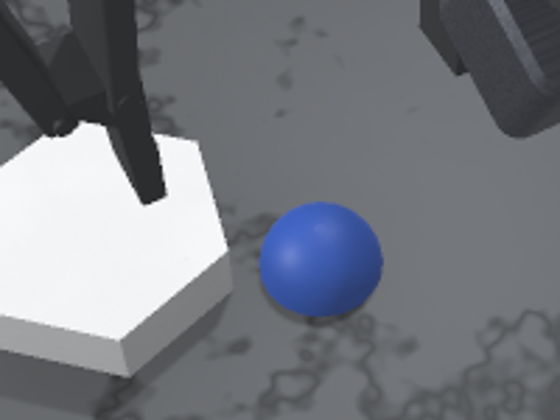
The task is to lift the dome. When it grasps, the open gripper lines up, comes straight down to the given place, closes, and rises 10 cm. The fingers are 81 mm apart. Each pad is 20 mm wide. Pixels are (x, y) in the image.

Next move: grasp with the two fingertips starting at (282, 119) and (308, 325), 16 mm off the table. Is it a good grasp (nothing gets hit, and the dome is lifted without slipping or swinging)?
No
